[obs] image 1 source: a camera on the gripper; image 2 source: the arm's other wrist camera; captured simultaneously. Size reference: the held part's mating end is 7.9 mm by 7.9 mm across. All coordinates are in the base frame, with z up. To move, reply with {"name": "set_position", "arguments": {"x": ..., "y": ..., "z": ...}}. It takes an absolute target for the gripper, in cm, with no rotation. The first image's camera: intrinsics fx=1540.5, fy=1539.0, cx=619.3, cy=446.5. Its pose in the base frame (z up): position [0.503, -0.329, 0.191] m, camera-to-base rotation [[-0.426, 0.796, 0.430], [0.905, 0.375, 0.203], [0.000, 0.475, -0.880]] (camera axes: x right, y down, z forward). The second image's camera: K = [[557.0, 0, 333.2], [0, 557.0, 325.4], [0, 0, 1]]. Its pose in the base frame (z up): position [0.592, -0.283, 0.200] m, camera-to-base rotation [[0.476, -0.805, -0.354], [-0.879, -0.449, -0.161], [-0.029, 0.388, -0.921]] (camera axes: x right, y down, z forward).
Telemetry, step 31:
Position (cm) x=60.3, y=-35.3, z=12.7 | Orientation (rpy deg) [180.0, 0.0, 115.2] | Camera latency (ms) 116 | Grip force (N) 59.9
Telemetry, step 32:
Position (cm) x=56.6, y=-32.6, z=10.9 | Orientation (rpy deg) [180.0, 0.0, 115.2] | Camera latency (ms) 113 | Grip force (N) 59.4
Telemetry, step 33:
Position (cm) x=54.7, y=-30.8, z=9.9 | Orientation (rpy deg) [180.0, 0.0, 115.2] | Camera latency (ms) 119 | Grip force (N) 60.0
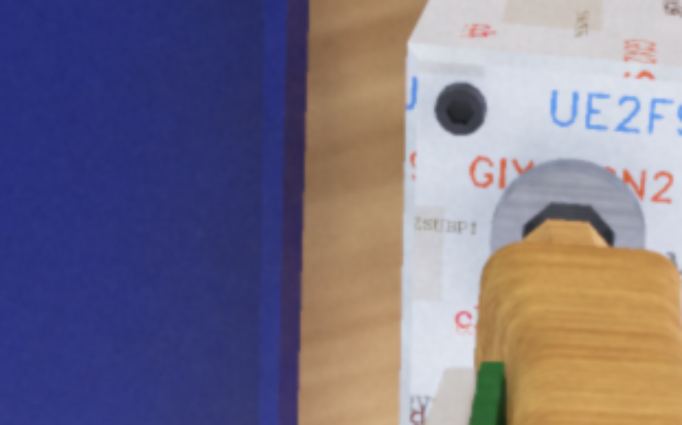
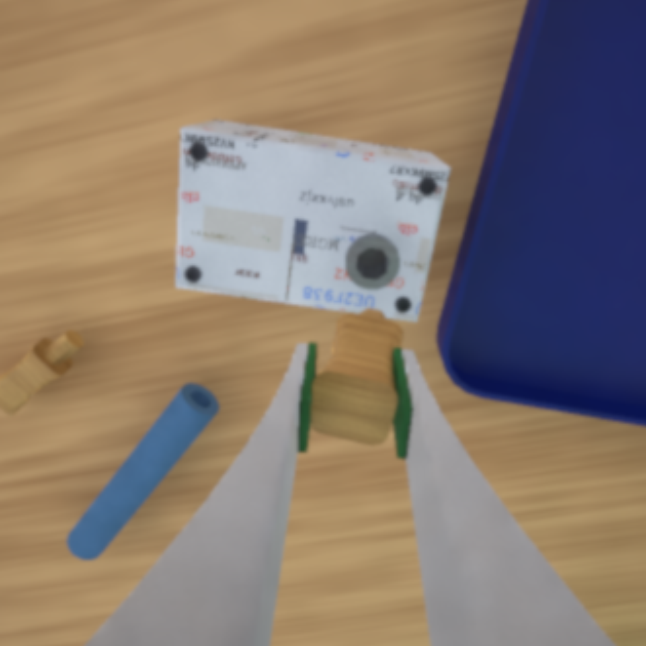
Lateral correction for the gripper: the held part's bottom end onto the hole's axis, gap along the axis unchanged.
{"name": "set_position", "arguments": {"x": 55.4, "y": -30.5, "z": 9.9}}
